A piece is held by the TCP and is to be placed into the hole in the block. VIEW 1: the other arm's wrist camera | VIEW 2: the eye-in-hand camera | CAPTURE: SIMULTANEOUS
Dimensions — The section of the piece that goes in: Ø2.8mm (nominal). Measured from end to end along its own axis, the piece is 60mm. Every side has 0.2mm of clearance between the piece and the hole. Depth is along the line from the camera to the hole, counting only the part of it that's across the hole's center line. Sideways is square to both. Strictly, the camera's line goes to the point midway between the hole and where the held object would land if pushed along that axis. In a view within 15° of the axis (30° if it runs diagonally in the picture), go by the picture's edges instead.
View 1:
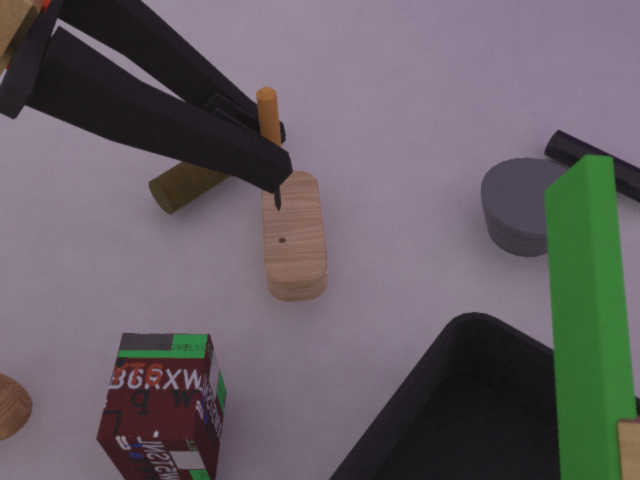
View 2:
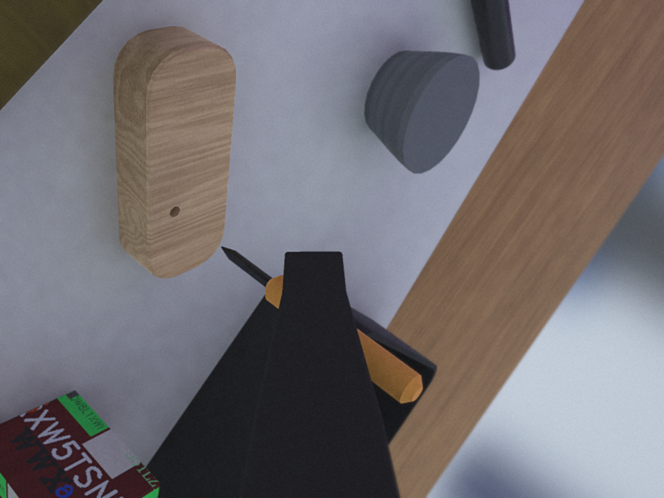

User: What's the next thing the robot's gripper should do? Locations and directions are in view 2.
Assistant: It's lined up and straight, so guide it straight in.
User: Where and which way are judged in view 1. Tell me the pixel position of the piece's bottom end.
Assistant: (278, 211)
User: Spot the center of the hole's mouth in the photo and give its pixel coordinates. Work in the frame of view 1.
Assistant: (282, 240)
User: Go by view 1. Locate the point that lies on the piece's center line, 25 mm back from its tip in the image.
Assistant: (274, 166)
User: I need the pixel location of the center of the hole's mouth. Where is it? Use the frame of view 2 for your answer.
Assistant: (174, 211)
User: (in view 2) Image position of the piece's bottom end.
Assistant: (221, 246)
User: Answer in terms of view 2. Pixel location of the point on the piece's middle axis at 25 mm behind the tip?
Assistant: (293, 301)
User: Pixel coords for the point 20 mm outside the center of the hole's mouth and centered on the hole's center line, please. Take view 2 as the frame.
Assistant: (225, 249)
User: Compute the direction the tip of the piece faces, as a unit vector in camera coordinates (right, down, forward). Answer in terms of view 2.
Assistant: [-0.73, -0.49, 0.47]
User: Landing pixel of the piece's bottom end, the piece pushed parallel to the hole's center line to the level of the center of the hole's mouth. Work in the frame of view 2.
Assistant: (174, 211)
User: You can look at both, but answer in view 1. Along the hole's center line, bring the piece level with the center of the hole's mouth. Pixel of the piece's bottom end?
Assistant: (282, 240)
